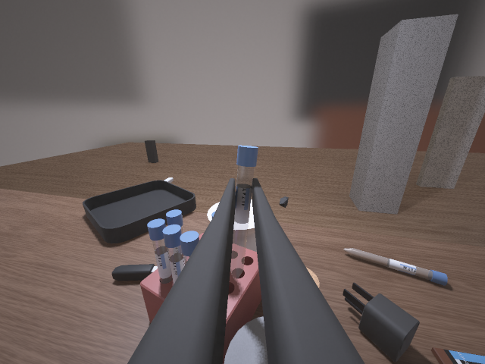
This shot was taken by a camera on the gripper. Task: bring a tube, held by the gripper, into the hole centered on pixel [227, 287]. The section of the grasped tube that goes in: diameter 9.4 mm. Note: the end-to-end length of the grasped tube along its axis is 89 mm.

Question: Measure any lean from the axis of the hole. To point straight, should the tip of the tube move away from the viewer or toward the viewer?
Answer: away
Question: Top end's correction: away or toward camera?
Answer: toward
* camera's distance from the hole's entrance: 16.1 cm
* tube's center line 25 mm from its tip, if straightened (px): (234, 249)
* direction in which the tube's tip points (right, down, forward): [-0.09, 0.96, 0.26]
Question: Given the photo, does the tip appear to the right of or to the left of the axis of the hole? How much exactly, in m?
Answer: 0.0059 m right
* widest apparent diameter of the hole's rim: 15 px
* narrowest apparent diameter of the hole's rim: 12 px
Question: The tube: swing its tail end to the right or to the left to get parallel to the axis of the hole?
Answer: left
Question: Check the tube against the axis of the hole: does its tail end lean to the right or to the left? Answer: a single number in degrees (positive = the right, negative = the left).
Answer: 6
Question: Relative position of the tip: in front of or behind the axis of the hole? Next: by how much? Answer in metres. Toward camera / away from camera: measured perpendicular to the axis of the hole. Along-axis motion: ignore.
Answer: 0.0063 m in front
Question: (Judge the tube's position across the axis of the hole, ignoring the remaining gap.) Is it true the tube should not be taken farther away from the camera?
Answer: No
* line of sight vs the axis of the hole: 41°
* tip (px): (235, 279)
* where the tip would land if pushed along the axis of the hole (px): (235, 294)
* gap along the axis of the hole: 0.0145 m
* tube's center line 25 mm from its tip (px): (238, 247)
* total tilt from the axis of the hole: 8°
